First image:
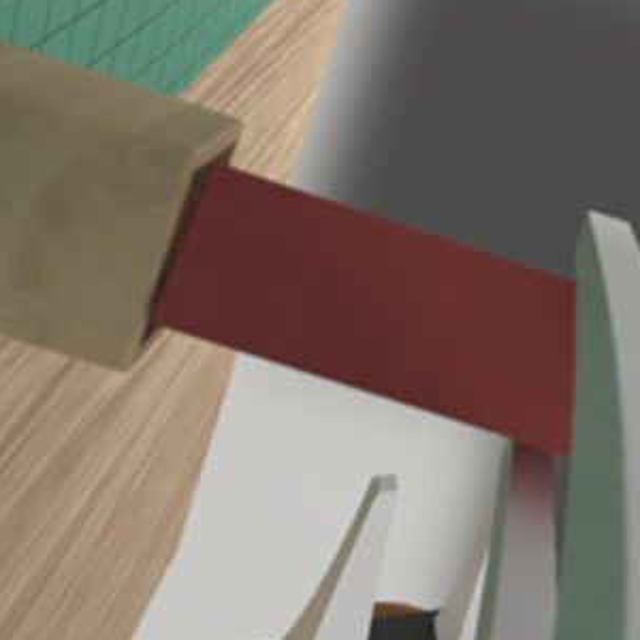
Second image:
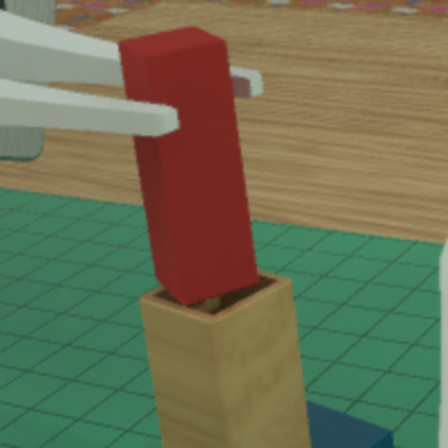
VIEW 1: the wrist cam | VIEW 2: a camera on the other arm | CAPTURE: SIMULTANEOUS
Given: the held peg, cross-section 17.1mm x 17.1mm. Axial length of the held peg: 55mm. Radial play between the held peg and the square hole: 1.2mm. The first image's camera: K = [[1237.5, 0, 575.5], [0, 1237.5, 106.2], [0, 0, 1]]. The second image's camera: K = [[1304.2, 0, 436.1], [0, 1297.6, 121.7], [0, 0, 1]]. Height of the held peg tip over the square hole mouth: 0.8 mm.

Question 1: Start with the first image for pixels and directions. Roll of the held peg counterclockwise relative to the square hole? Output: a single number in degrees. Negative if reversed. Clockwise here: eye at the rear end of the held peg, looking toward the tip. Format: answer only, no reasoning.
-21
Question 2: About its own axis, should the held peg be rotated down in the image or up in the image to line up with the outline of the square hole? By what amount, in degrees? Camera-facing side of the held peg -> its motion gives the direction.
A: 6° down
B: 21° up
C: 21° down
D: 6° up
C
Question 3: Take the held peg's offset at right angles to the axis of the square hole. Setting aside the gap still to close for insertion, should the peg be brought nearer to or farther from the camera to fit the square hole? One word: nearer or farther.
farther
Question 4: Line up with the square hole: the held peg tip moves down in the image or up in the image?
up
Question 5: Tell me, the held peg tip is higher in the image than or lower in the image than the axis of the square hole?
lower
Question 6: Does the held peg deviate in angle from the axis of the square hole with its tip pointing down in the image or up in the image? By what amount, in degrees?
1° up
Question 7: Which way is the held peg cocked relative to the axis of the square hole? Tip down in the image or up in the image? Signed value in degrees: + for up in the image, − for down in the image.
1
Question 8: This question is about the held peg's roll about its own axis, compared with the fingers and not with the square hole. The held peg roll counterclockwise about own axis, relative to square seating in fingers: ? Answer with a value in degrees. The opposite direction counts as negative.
-27
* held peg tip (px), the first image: x=191, y=247
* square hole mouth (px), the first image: x=190, y=238
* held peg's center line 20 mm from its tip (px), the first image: x=370, y=306
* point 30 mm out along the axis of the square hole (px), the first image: x=454, y=322
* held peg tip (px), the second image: x=207, y=282
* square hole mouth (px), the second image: x=215, y=288
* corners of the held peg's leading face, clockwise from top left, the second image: x=158, y=280, x=227, y=260, x=256, y=284, x=185, y=306
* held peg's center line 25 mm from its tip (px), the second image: x=191, y=175
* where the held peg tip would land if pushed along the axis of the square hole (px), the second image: x=207, y=285
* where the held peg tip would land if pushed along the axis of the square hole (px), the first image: x=184, y=245
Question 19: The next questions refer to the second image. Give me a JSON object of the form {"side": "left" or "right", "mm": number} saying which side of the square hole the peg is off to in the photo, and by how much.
{"side": "left", "mm": 1.7}
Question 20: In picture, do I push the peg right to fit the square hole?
Yes
